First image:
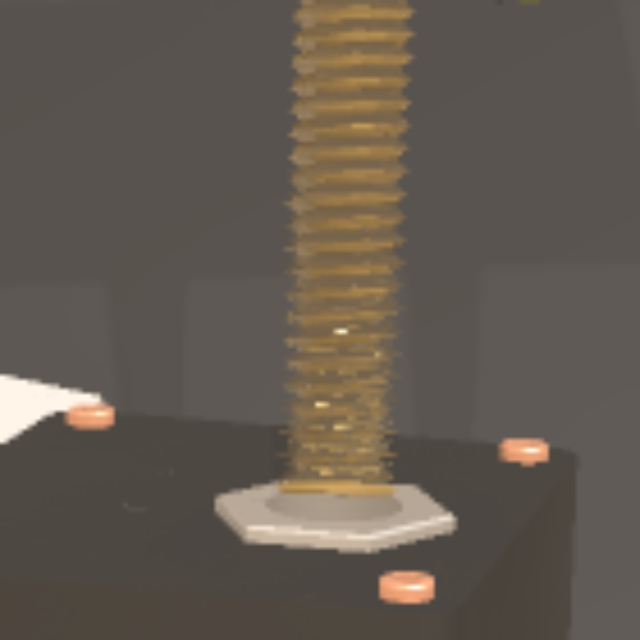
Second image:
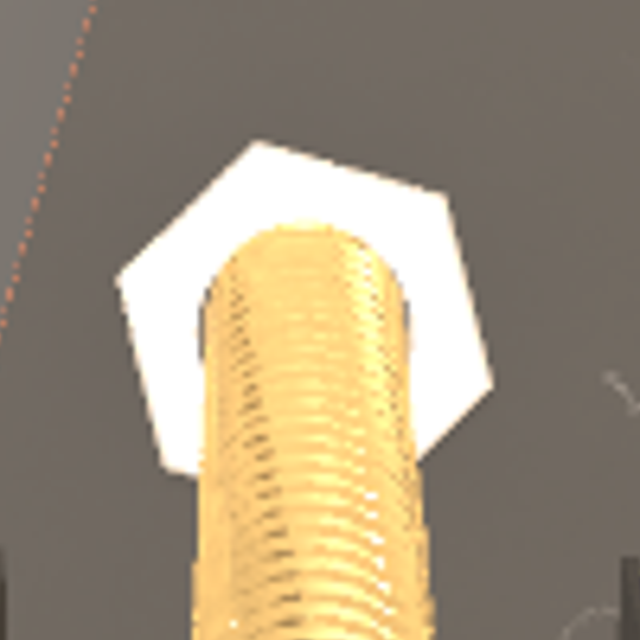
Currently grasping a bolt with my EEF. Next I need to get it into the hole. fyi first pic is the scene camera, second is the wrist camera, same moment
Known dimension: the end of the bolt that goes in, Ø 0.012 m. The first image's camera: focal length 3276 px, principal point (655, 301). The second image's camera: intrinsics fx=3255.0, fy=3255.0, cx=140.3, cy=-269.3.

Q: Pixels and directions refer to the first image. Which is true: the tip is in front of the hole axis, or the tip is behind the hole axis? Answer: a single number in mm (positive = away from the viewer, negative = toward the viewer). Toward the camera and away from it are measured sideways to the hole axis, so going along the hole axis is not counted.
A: -1.9
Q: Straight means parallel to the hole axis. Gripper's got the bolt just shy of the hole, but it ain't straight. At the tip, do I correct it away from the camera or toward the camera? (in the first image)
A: Away
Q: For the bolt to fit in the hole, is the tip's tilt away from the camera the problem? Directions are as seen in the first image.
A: No
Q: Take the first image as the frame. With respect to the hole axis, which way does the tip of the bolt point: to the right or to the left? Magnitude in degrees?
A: 0°
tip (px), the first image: (336, 494)
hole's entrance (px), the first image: (334, 504)
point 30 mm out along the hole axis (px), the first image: (343, 201)
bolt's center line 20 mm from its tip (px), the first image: (343, 289)
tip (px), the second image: (304, 307)
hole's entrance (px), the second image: (304, 333)
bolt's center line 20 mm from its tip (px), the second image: (308, 452)
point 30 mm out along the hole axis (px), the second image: (320, 427)
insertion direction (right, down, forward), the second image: [0.02, 0.02, 1.00]
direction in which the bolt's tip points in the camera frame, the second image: [0.04, -0.23, 0.97]
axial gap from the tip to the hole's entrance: 1.5 mm
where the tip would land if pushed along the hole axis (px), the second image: (303, 303)
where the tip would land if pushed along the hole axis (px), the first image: (336, 509)
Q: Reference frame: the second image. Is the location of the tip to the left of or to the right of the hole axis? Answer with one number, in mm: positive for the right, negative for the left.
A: -0.1
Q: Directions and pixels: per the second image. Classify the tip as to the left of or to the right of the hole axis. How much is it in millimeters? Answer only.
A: left, 0.1 mm
